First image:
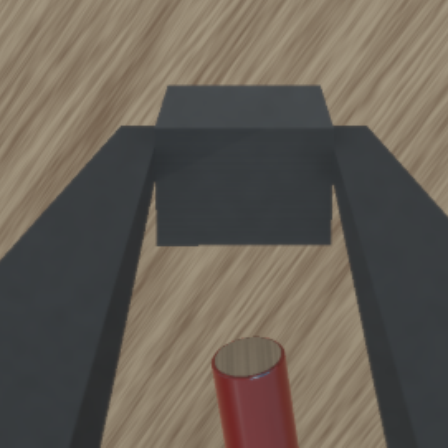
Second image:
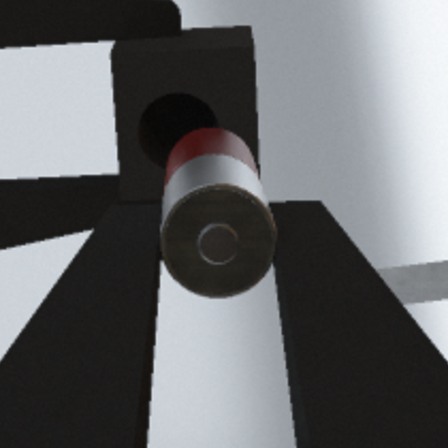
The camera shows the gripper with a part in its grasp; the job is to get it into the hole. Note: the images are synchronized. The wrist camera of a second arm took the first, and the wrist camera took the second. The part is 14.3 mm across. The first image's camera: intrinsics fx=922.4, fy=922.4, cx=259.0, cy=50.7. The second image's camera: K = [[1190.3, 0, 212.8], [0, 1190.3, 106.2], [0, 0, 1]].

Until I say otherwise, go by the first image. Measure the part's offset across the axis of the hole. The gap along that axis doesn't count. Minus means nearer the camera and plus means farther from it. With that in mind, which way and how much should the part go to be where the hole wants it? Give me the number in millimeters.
-6.1 mm

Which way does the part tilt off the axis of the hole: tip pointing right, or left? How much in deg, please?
8° left

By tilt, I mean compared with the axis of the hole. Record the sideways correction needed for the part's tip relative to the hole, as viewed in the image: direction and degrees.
Right, 8°

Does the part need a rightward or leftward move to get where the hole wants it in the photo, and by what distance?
Leftward, 2.1 mm

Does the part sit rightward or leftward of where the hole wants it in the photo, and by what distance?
Rightward, 2.1 mm
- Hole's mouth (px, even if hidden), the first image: x=236, y=217
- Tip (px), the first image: x=247, y=356
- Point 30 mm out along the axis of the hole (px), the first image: x=236, y=369
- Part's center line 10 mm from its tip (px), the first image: x=254, y=401
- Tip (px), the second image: x=210, y=170
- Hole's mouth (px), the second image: x=178, y=132
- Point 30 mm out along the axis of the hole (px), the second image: x=174, y=183
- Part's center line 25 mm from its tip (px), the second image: x=214, y=201
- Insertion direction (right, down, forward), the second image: [-0.01, -0.26, 0.97]
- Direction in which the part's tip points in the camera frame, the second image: [-0.02, -0.12, 0.99]
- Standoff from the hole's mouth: 30.9 mm
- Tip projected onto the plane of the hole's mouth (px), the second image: x=210, y=119
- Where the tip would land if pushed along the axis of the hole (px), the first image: x=248, y=204
